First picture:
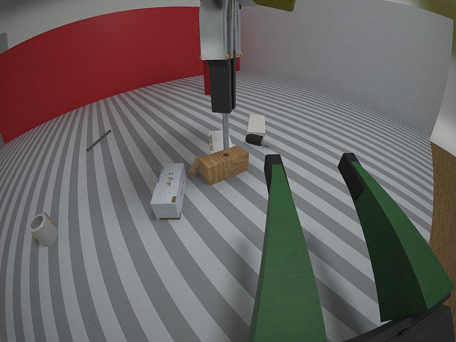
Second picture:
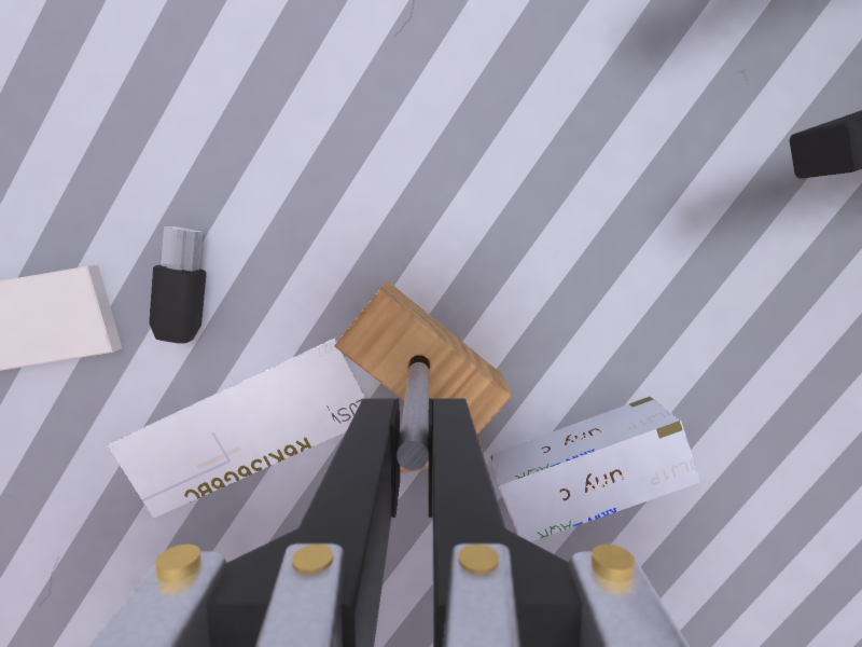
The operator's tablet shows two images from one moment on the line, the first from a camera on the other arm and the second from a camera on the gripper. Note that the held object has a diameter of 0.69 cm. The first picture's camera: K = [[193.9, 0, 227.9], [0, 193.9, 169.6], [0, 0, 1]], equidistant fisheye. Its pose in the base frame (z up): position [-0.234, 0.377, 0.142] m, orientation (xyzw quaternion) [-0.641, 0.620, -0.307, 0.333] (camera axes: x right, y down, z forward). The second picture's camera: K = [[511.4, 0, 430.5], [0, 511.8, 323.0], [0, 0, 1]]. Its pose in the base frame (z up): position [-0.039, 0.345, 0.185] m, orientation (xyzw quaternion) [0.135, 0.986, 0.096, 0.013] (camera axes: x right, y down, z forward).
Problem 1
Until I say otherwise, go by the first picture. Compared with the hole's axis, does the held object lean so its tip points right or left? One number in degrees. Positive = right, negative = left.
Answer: -0.1
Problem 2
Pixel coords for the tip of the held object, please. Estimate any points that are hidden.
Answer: (226, 149)
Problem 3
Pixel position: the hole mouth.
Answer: (226, 154)
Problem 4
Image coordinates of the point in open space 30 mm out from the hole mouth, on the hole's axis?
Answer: (225, 133)
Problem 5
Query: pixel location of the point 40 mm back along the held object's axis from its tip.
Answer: (225, 119)
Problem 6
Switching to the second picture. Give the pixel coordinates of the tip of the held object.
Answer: (418, 372)
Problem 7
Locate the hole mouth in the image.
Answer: (419, 366)
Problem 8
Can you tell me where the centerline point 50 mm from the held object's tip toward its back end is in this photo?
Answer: (414, 431)
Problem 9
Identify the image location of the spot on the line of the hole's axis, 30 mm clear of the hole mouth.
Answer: (416, 394)
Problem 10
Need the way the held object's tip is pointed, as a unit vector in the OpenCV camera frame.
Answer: [0.00, -0.19, 0.98]
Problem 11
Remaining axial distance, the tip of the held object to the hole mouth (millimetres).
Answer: 8 mm
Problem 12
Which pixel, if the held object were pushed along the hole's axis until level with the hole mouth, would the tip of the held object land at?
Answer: (419, 365)
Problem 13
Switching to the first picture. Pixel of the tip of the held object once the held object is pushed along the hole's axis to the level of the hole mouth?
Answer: (226, 154)
